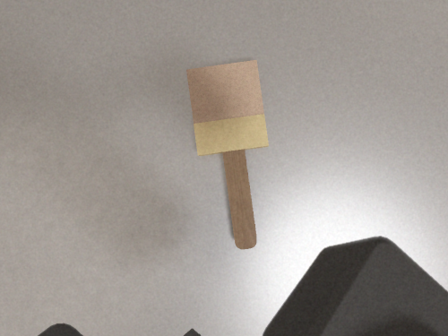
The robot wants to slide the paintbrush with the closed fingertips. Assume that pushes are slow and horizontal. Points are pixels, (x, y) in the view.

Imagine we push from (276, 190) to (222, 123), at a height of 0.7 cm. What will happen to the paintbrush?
It slides along with almost no turn.
